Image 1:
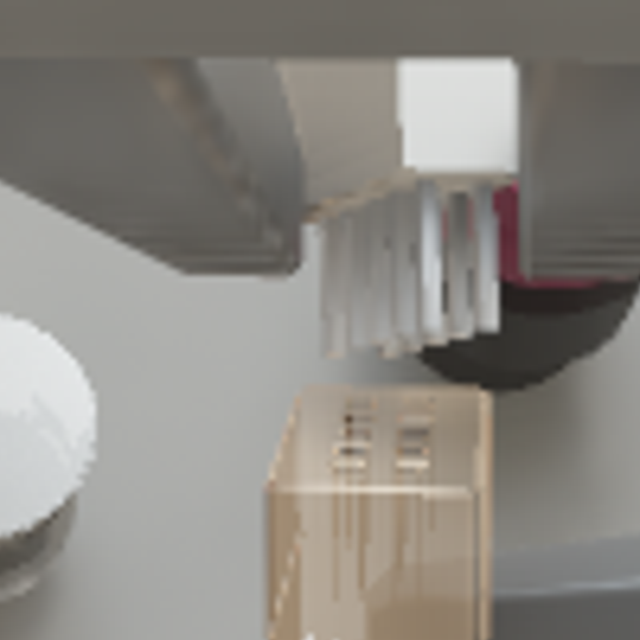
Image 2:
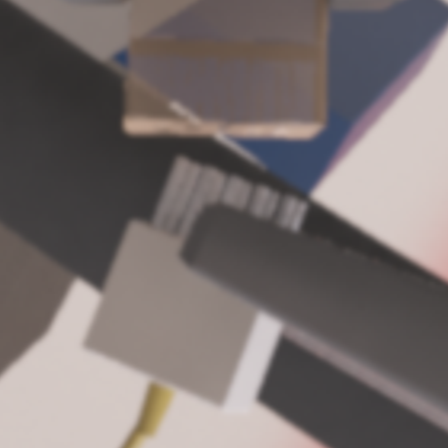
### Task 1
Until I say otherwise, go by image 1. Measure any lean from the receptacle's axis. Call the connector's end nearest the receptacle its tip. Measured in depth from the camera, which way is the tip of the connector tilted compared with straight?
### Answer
Toward the camera
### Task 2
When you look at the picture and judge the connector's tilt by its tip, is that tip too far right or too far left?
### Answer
The tip is too far right.
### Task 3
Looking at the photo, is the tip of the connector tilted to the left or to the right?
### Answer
To the right.
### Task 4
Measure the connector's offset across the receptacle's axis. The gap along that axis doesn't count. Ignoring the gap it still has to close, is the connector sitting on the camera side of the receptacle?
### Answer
Yes
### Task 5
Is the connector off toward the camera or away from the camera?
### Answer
toward the camera
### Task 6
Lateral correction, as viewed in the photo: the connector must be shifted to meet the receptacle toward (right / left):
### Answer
Left
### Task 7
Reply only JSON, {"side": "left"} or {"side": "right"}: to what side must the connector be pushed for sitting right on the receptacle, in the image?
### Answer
{"side": "left"}
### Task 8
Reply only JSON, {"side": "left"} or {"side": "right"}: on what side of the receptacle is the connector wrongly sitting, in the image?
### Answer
{"side": "right"}
